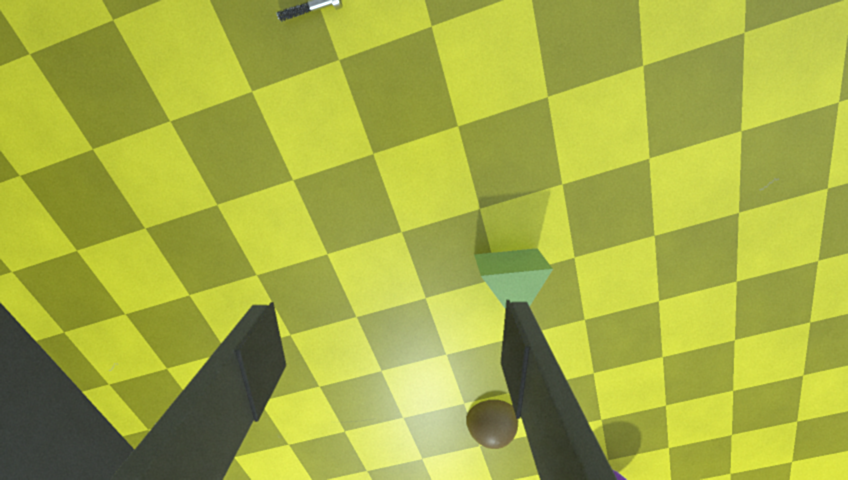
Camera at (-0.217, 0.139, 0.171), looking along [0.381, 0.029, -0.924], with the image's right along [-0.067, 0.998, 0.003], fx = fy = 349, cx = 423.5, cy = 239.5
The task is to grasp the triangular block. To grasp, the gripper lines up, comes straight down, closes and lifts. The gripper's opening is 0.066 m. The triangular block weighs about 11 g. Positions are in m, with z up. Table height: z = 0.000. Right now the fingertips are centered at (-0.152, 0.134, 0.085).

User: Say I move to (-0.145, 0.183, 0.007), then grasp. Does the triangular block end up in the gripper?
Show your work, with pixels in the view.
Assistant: Open fingertips: (434, 255) and (562, 253)
Their height above the table: 0.007 m
Way in: clear.
The fingers overlap it by 0.017 m from their tips.
Width at the pads: 0.032 m
Once gripped, the pads press on it head-on.
Weight: about 11 g
Center of mass: (511, 278), 0.008 m horizontally from the middle of where it's gripped
The pads can hold that.
Answer: Yes

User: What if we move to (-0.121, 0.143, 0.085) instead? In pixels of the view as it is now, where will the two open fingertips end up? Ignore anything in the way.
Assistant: (318, 411) and (517, 409)
